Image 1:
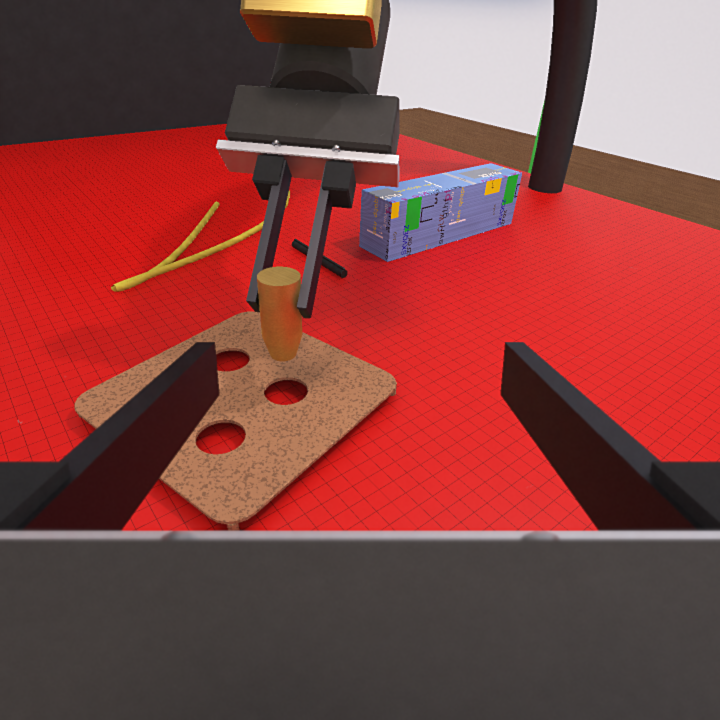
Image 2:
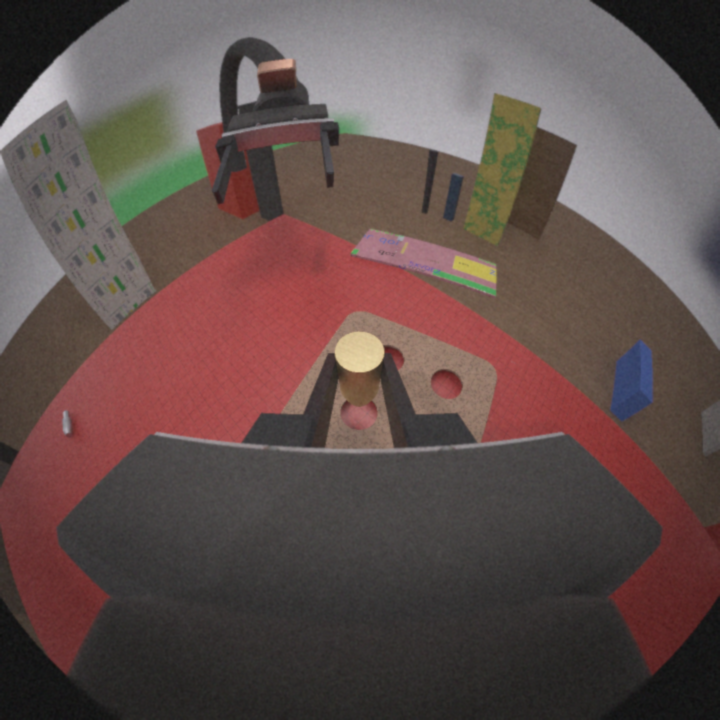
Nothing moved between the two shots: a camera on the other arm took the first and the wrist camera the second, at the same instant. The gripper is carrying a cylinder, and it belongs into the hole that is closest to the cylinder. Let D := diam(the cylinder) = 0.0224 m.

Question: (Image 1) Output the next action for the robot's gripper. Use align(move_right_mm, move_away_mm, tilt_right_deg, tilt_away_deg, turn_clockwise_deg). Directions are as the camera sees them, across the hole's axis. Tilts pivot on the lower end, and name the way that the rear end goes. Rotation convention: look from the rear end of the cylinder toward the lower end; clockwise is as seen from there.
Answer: align(0.3, 0.2, 0, 0, 0)
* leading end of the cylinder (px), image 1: [283, 353]
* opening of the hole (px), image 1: [286, 390]
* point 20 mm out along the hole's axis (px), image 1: [284, 363]
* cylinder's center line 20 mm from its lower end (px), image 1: [281, 324]
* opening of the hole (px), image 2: [359, 412]
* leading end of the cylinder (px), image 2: [359, 395]
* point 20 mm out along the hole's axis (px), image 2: [359, 400]
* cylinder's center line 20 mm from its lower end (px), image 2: [359, 380]
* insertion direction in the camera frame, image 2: [0.00, 0.53, 0.85]
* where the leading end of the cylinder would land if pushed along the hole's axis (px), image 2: [359, 411]
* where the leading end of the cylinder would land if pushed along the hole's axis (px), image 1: [285, 390]
